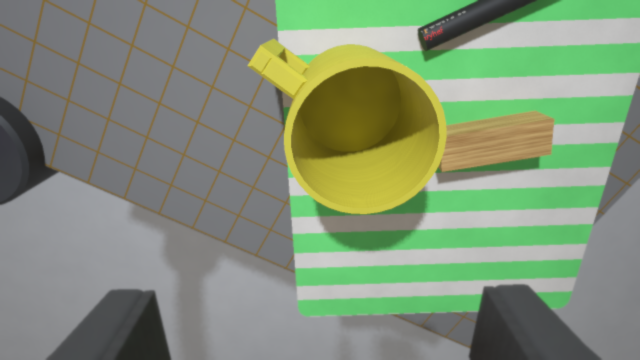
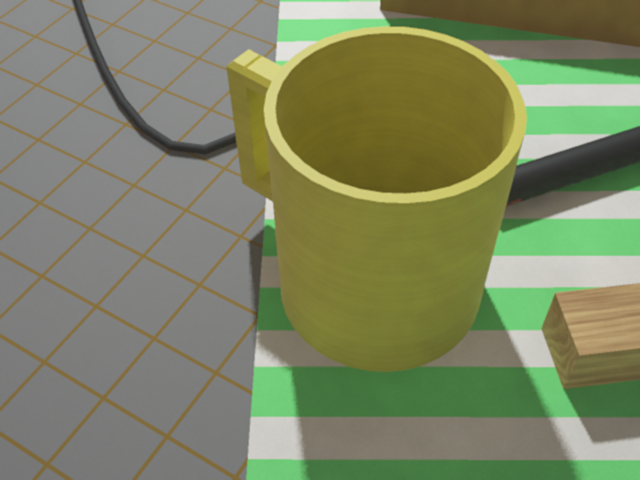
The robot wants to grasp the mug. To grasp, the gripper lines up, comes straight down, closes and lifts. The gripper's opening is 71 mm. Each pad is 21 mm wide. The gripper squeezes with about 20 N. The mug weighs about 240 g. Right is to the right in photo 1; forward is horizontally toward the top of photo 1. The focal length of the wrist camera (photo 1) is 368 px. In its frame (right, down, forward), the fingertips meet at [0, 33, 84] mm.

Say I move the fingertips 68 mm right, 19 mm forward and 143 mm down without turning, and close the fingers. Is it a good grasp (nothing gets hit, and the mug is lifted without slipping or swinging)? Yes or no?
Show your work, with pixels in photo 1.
Open fingertips: [374, 105] and [500, 104]
Their height above the table: 64 mm
Way in: clear.
The fingers overlap it by 31 mm from their tips.
Width at the pads: 8 mm
Once gripped, the pads press on it about 10° from head-on.
Weight: about 240 g
Center of mass: [347, 110], 42 mm horizontally from the middle of where it's gripped
The pads can hold that.
Answer: Yes
